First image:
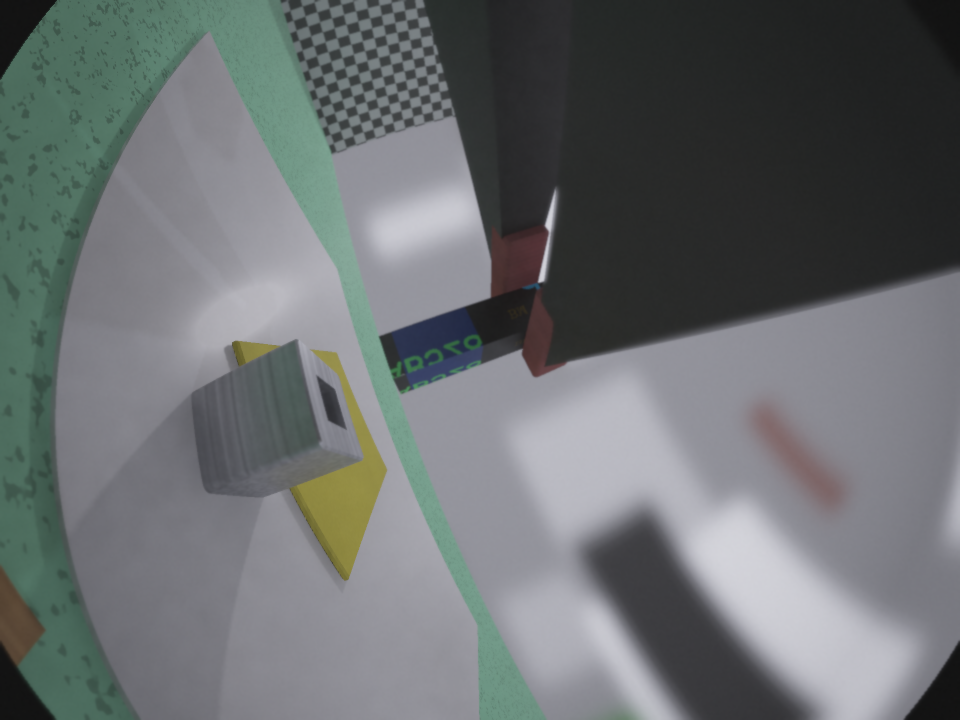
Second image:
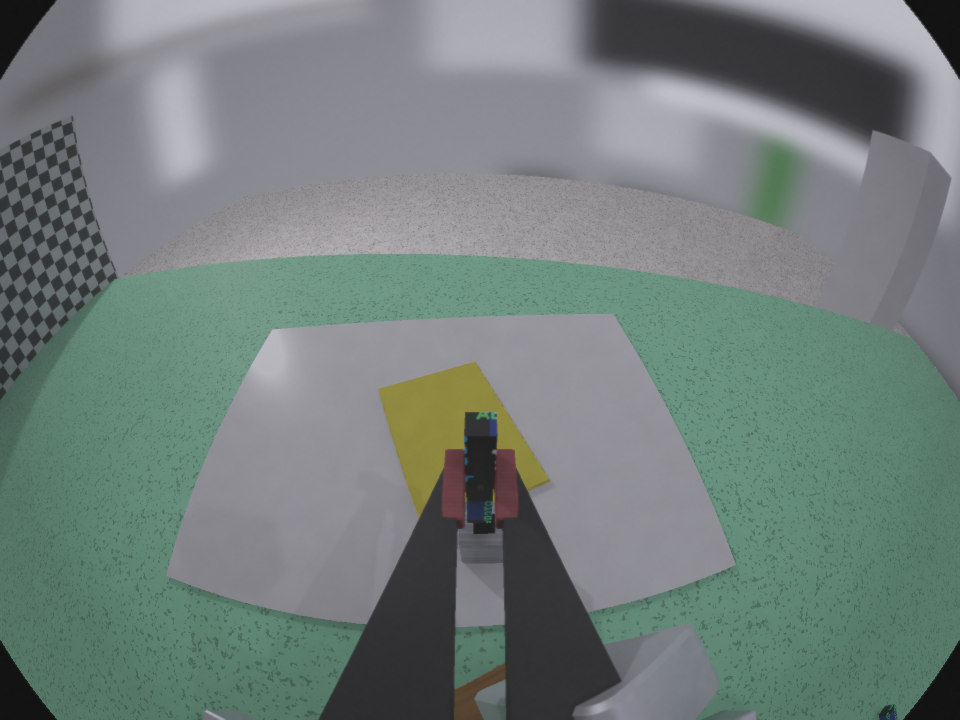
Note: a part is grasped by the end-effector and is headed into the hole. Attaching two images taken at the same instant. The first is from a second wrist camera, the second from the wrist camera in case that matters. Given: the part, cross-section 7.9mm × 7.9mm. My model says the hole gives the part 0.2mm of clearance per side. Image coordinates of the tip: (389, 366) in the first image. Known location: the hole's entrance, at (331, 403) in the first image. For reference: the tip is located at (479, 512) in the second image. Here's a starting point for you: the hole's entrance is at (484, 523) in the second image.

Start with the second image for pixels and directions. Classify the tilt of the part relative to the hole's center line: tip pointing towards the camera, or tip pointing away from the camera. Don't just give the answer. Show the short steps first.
Tip at (479, 512)
30 mm back along its center line: (480, 462)
If it were straight, that would be at (478, 469)
The difference has a component of 7.2 px away from the camera
At about 3.09 px/mm, that's 7.2 / 3.09 = 2.3 mm
Its tail end leans asin(2.3 / 30) = 4° that way, so its tip points towards the camera
=> Towards

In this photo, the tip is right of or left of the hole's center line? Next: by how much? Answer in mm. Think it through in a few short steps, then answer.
Tip at (479, 512), hole at (484, 523)
Gap along the axis ≈ 11.9 mm
Pushed straight in, it lands at (479, 525)
Its miss has a component of 5.0 px left
Scale that way ≈ 2.7 px/mm
Offset = 5.0 / 2.7 = 1.9 mm
=> Left, 1.9 mm

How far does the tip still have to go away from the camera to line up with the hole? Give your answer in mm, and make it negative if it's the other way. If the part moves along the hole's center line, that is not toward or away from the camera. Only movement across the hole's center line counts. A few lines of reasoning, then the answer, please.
The second image: tip at (479, 512), hole at (484, 523)
The first image: tip at (389, 366), hole at (331, 403)
Let g be the gap along the axis, d the offset away from the second image's camera, and s the offset to the right in the second image
s ≈ -1.9 mm
In the second image it looks 3.7 mm out along the axis: 0.37 g + 0.93 d + 0.02 s = 3.7
In the first image it looks 11.4 mm out along the axis: 0.95 g + 0.28 d - 0.12 s = 11.4
Solving: g = 12.0 mm, d = -0.7 mm
=> 0.7
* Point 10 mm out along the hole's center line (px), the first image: (383, 381)
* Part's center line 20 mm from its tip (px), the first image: (498, 327)
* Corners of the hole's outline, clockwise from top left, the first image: (315, 374), (335, 389), (347, 430), (327, 420)
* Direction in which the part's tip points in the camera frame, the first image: [-0.92, 0.34, -0.21]
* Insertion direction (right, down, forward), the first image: [-0.91, 0.38, -0.14]
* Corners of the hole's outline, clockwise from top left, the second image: (473, 513), (495, 513), (495, 533), (472, 533)
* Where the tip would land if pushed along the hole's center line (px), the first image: (327, 392)
